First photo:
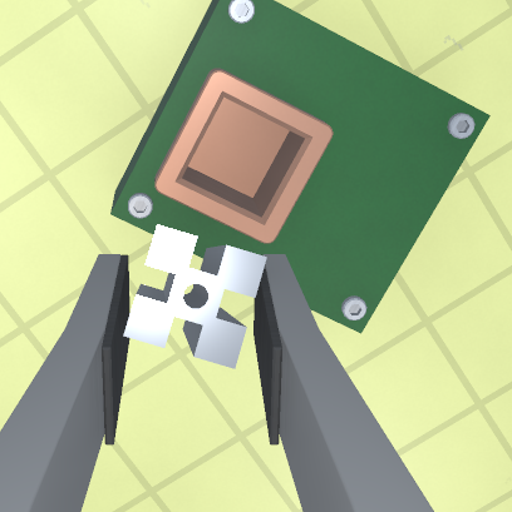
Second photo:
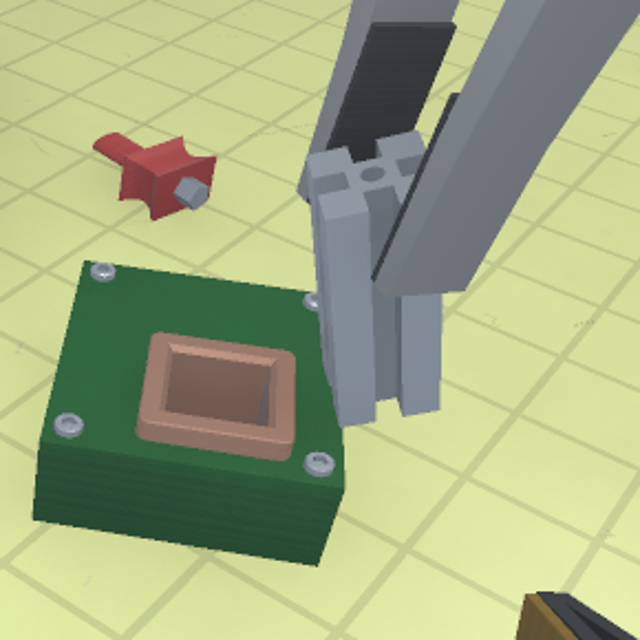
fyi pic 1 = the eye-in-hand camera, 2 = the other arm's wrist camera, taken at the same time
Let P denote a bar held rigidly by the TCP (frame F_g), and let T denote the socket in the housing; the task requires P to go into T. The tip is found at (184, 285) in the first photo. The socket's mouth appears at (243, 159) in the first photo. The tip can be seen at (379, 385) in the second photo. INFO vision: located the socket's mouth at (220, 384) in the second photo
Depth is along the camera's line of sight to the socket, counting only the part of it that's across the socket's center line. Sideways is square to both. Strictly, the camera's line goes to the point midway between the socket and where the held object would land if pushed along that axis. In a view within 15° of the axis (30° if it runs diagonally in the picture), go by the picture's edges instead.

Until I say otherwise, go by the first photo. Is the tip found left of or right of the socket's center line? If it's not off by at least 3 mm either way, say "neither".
Left
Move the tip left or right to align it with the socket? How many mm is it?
21.0 mm right
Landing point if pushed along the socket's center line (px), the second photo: (372, 404)
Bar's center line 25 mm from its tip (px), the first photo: (188, 289)
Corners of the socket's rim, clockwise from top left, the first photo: (224, 97), (306, 139), (262, 218), (181, 179)
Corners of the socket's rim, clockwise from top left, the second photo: (173, 347), (271, 361), (269, 423), (165, 407)
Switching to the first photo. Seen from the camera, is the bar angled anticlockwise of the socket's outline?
Yes
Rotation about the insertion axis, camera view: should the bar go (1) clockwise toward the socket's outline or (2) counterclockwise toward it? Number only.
1
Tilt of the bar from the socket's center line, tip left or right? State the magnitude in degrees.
4.7° left
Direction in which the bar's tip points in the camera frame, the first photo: [-0.05, 0.10, 0.99]
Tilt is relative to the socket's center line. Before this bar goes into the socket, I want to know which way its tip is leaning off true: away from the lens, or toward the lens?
Away from the lens
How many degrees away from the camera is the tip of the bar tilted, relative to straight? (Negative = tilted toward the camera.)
18.1°
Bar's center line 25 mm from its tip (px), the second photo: (376, 296)
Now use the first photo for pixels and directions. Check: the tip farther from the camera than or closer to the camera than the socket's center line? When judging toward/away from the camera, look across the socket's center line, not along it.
Farther
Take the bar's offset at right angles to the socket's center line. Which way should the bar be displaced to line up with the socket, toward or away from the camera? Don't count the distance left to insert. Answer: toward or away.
toward
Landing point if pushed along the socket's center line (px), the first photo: (183, 277)
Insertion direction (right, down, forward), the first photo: [-0.04, -0.22, 0.97]
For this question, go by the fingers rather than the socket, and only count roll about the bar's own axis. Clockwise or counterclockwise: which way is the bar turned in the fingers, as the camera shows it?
clockwise
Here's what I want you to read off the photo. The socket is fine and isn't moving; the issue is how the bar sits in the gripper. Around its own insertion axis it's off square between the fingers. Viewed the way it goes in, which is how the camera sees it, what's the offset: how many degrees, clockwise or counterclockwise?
16.6 degrees clockwise
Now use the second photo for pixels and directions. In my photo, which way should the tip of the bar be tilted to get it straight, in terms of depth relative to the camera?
Toward the camera
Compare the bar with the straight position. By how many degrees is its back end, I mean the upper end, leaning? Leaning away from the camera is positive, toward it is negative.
-11.1°
